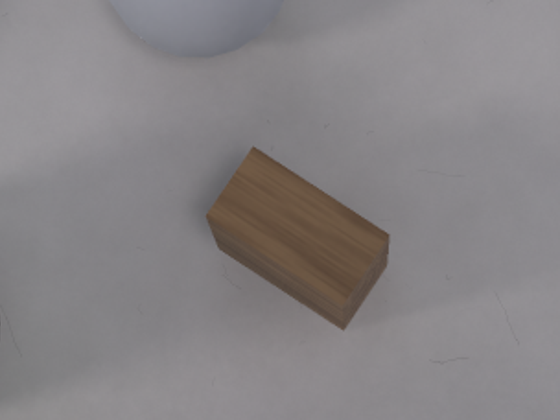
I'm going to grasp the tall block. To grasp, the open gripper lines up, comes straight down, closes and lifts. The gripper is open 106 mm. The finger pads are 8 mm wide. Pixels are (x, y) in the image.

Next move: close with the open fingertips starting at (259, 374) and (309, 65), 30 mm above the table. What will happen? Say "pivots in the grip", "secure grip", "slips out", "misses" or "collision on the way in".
secure grip
